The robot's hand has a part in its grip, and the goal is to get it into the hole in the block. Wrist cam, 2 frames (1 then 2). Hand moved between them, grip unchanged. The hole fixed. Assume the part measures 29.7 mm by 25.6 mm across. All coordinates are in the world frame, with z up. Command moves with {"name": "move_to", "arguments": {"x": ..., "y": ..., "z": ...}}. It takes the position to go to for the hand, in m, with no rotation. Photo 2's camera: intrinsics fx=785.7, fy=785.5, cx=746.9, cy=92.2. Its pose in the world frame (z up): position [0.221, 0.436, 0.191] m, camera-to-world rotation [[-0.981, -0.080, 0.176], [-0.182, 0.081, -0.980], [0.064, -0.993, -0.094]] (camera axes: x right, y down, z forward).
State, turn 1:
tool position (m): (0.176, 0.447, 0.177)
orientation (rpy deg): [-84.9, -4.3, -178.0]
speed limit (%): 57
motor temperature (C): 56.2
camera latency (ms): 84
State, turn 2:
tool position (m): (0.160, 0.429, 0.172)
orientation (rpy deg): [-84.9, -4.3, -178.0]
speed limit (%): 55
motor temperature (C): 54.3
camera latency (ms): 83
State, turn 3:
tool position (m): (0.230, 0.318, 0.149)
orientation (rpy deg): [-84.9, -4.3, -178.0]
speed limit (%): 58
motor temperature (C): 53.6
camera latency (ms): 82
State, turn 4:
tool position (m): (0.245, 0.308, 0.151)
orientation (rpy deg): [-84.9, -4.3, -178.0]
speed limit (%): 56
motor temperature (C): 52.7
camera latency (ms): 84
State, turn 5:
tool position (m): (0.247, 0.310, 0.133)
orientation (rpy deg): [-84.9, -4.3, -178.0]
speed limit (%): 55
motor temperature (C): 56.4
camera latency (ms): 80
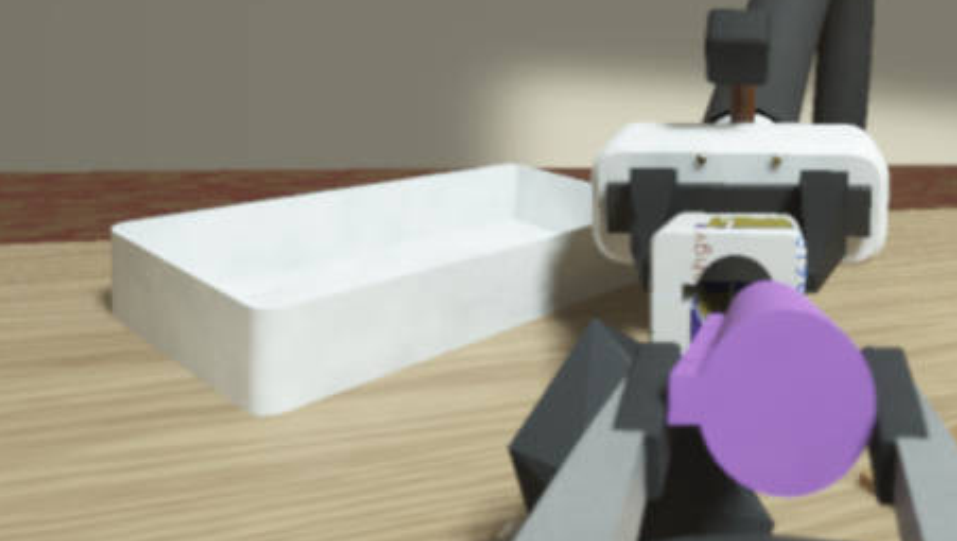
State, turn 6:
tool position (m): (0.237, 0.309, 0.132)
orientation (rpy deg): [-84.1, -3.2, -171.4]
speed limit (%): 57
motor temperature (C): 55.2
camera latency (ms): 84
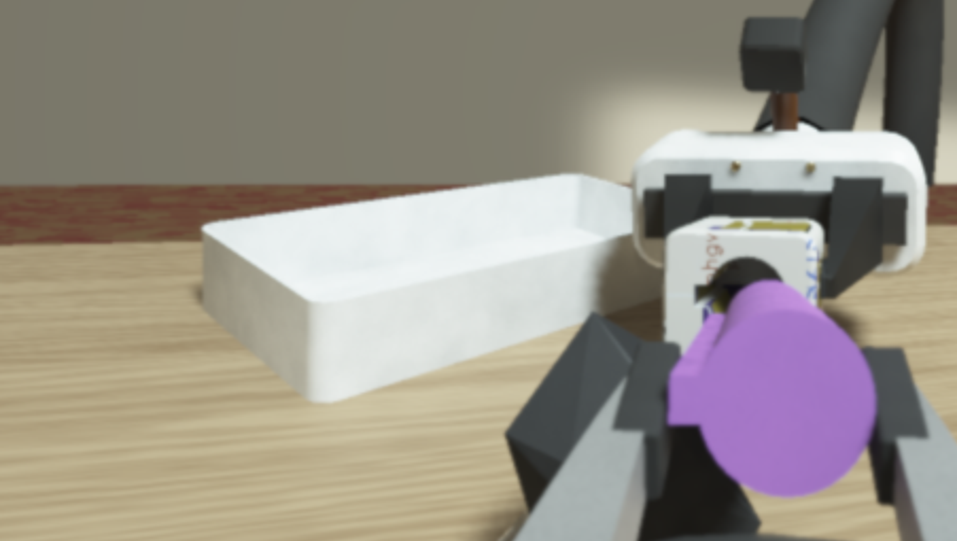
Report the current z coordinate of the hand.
0.132 m
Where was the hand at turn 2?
(0.160, 0.429, 0.172)
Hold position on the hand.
{"name": "move_to", "arguments": {"x": 0.237, "y": 0.309, "z": 0.132}}
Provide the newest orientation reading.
[-84.1, -3.2, -171.4]
